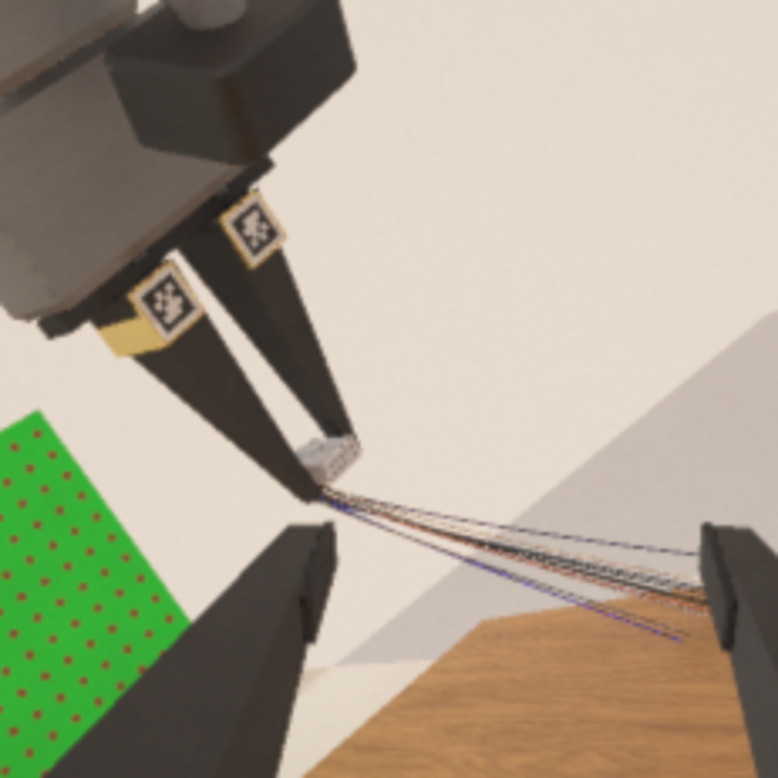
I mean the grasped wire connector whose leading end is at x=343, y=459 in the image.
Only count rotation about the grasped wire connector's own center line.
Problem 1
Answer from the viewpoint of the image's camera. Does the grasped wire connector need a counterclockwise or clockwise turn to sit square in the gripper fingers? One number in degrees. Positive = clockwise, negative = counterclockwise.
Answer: -4
